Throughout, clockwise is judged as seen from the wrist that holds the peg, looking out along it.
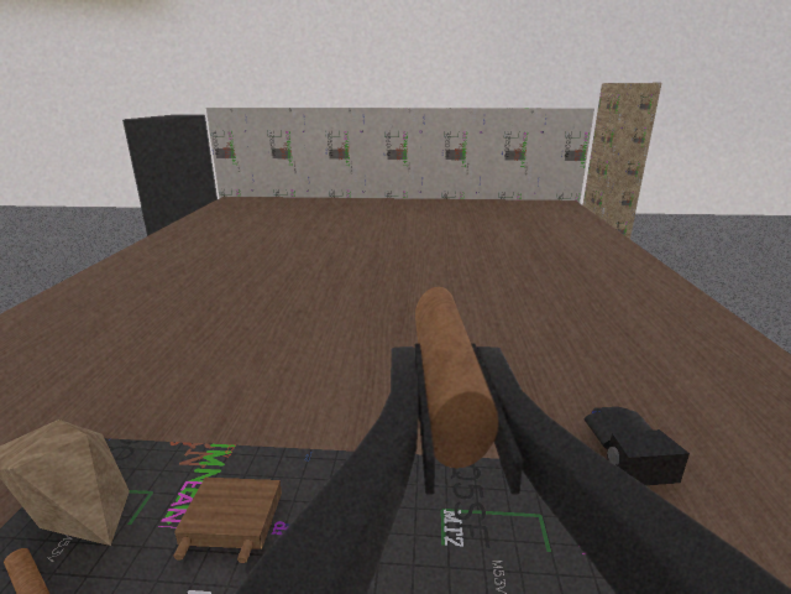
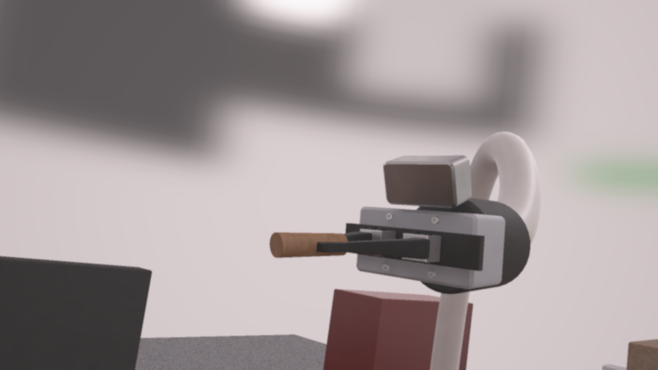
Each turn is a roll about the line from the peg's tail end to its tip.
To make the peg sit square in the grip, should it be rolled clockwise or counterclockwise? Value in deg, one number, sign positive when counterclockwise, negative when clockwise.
15

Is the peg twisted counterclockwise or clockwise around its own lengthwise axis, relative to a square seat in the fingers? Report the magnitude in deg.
15° clockwise
